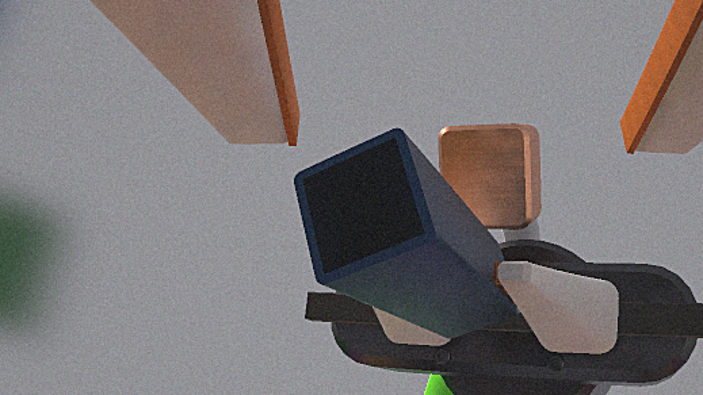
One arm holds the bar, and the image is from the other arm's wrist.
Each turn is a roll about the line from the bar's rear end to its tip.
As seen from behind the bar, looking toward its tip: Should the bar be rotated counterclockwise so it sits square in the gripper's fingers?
Yes
